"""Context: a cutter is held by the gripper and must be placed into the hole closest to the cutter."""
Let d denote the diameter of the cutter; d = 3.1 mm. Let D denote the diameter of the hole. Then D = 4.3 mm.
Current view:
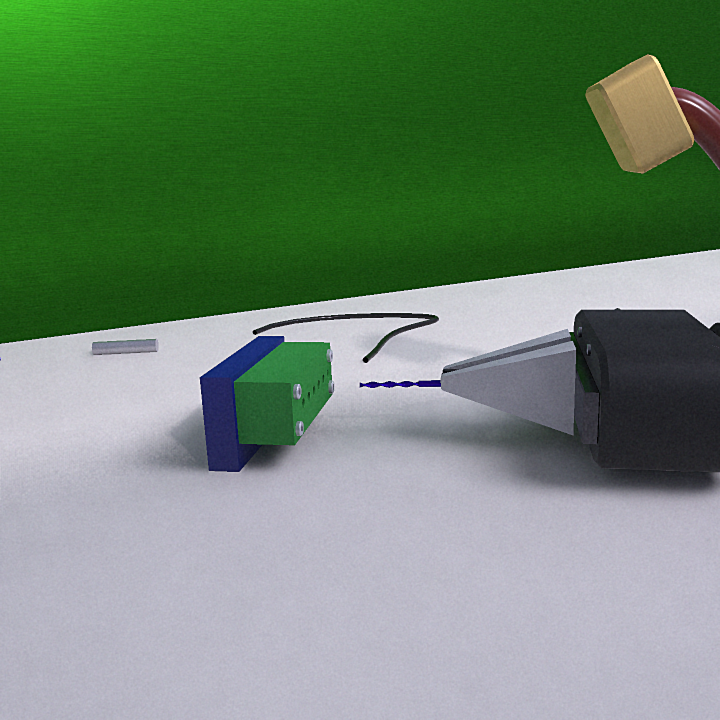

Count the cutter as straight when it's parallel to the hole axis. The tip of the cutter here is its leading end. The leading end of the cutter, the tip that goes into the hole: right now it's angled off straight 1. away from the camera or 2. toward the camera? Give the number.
2
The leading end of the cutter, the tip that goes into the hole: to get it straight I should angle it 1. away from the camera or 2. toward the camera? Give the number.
1
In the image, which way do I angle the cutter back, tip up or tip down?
Tip up
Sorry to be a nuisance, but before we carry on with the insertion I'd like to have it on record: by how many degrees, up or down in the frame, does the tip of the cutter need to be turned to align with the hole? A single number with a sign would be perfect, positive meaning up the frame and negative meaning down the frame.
+2.0°
